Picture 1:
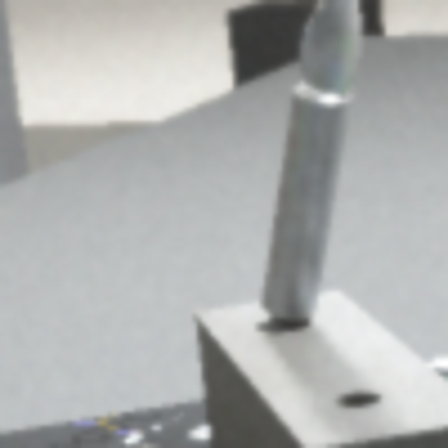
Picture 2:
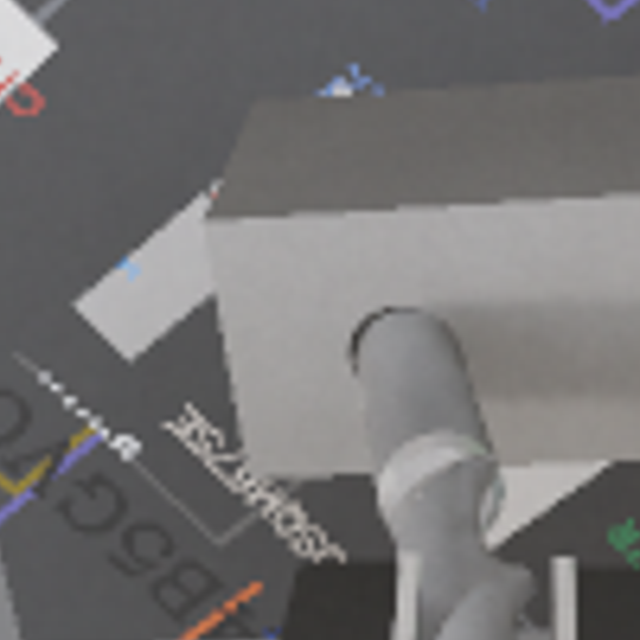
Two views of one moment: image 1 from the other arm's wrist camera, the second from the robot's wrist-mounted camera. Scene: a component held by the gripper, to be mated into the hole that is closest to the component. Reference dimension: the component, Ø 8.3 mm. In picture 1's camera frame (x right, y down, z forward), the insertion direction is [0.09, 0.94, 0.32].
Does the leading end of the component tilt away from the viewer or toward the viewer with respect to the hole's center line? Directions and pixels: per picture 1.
away
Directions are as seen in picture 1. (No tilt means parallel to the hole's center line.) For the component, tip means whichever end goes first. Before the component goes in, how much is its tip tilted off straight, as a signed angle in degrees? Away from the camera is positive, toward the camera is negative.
+9°
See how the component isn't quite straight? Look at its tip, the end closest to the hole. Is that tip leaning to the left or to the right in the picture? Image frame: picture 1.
Left
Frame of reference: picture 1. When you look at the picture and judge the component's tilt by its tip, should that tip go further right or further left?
The tip should go further right.
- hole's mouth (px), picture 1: (283, 324)
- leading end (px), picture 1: (287, 313)
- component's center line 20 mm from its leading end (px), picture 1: (308, 185)
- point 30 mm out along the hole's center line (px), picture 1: (264, 121)
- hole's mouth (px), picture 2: (403, 355)
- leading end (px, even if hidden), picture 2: (408, 358)
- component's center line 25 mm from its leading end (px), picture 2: (432, 454)
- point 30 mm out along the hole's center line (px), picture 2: (354, 556)
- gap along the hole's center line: 1.8 mm
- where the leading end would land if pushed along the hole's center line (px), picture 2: (411, 347)
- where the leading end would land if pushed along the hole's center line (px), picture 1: (288, 325)
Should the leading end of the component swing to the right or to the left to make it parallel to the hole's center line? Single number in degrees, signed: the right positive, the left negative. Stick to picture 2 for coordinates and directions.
7
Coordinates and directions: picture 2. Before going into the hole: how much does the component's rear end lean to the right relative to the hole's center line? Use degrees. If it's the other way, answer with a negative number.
7
